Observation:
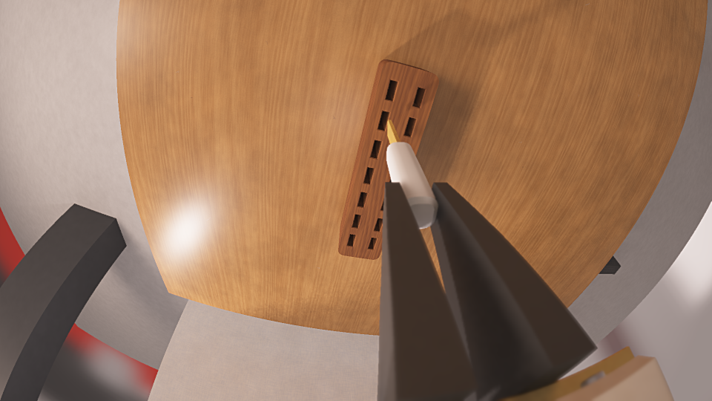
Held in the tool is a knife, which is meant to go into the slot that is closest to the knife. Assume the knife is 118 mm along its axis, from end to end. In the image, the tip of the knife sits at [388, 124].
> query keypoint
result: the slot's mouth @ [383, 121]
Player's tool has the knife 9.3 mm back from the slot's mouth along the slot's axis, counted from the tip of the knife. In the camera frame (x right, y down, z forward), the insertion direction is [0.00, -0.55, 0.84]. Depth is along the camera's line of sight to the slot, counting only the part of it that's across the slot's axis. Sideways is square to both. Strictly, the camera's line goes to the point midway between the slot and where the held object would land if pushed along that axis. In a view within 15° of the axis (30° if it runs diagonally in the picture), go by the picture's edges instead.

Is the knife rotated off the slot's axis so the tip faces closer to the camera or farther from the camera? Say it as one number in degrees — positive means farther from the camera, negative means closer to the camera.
0
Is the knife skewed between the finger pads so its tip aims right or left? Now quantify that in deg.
0 deg
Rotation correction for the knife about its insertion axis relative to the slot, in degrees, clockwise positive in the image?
+13
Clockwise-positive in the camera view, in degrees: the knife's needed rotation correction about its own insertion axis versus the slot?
13°
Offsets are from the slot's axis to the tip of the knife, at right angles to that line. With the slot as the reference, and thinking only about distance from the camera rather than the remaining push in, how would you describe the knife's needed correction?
Closer to the camera
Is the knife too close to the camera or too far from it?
Too far
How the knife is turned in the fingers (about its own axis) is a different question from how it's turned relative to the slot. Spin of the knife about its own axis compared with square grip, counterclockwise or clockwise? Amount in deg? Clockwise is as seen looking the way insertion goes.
counterclockwise, 1 deg
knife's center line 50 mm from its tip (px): [397, 149]
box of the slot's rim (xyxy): [377, 110, 389, 131]
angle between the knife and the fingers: 0 deg
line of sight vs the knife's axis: 18 deg
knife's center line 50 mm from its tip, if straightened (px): [397, 149]
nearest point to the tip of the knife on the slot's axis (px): [384, 124]
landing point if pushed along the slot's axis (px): [386, 121]
